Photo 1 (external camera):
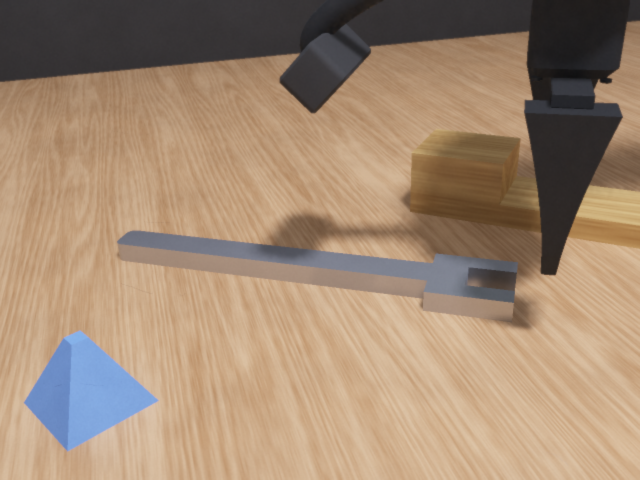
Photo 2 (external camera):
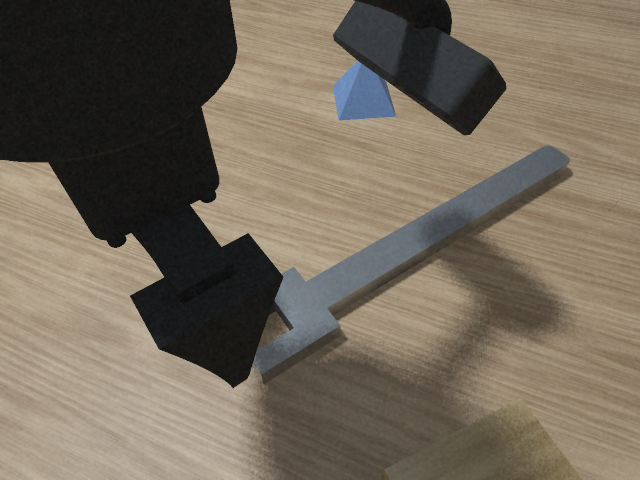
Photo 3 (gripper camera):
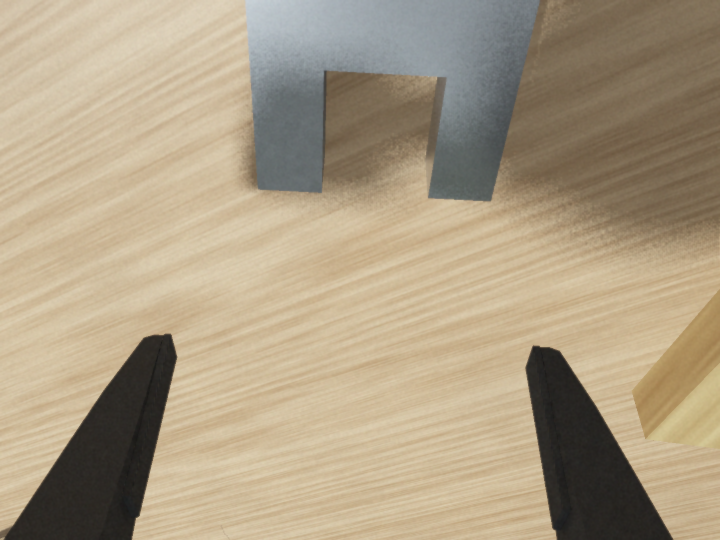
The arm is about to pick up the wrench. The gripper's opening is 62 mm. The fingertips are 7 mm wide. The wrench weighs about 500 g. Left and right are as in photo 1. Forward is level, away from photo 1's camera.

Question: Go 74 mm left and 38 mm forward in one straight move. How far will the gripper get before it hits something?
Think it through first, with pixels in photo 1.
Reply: Path of the gripper's tip: (546, 242) to (394, 215)
Height above the table: 38 mm to 38 mm
Nothing is in the way.
Answer: All the way
